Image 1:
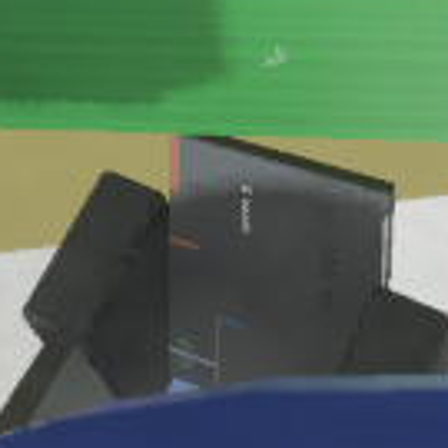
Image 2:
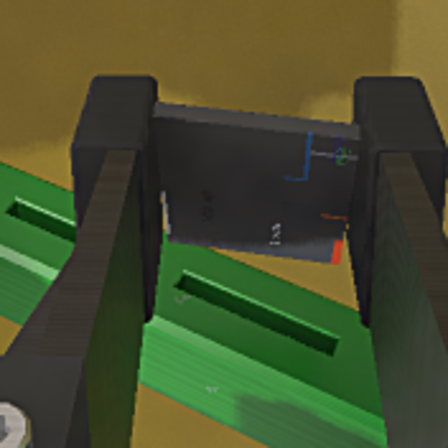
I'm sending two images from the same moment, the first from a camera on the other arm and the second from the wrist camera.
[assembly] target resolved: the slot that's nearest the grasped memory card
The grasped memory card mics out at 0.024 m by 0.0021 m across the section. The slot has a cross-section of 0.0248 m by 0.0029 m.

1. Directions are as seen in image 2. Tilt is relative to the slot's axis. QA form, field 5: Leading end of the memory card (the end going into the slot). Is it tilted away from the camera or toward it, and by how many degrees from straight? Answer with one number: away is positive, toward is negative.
11°
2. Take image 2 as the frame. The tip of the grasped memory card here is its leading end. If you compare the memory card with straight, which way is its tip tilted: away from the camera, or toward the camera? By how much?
Away from the camera, 11 degrees
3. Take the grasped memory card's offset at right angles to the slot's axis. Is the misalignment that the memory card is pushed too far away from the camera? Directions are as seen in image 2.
Yes
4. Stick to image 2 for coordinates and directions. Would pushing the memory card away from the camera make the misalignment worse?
Yes
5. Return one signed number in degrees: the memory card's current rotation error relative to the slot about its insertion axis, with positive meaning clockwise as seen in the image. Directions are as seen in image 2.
-17
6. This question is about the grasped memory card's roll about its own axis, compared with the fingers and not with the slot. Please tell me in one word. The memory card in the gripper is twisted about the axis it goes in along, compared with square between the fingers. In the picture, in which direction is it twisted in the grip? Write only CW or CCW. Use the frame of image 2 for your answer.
CW
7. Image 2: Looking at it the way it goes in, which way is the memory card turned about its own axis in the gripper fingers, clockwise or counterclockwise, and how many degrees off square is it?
7° clockwise
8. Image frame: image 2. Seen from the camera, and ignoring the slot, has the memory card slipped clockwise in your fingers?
Yes
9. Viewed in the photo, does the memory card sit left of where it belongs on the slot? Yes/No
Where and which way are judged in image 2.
Yes
